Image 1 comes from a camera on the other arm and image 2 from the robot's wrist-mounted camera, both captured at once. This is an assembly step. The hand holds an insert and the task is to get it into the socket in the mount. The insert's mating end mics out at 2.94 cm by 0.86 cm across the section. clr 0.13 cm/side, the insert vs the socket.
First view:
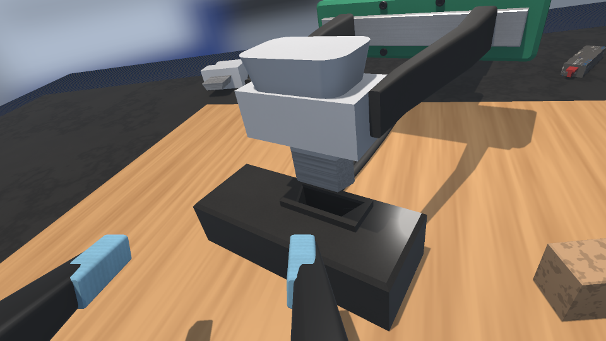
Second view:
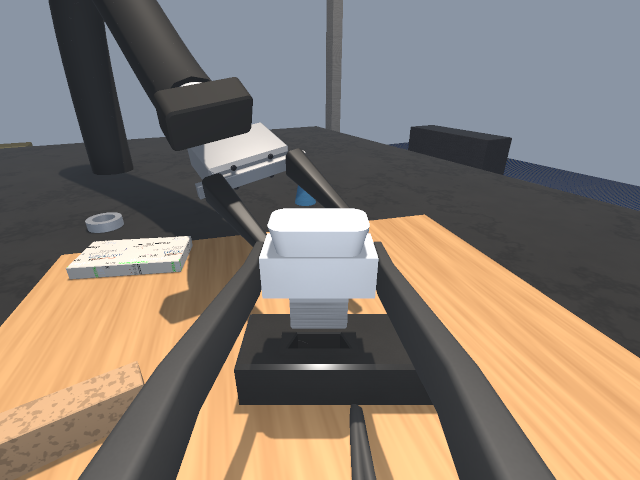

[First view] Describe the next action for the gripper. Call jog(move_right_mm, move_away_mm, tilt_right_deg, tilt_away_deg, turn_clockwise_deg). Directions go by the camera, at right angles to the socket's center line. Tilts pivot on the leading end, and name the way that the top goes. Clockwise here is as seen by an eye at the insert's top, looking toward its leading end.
jog(0.0, 0.0, 0, 0, 0)
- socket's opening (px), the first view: [324, 200]
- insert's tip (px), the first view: [321, 181]
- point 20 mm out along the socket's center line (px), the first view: [319, 166]
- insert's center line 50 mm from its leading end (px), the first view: [306, 74]
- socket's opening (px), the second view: [318, 339]
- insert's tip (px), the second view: [318, 323]
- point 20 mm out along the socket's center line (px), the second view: [318, 310]
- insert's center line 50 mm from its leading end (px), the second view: [318, 238]
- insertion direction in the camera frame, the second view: [0.00, 0.90, 0.44]
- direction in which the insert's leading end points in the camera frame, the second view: [0.00, 0.90, 0.44]
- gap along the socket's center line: 12 mm
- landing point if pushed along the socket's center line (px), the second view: [318, 339]
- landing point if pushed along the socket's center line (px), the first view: [324, 200]
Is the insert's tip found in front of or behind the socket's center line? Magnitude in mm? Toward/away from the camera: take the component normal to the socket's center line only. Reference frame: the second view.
0 mm
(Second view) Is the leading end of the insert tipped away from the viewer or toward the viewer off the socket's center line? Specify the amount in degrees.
0 deg
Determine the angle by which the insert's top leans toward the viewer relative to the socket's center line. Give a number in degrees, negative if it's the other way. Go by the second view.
0
